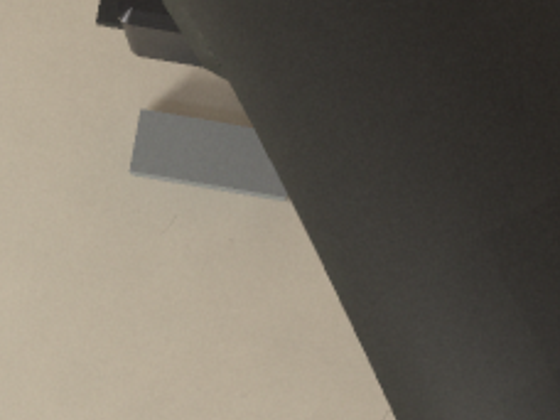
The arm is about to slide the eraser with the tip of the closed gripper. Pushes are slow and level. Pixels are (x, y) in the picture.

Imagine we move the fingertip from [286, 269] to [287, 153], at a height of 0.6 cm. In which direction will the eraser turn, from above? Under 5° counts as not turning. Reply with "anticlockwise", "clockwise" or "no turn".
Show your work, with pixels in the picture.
In the picture, it goes mostly up.
The center of mass is at [213, 155].
The push's line passes right of the center of mass.
Pushing up, right of the center of mass, turns it counterclockwise.
Answer: anticlockwise
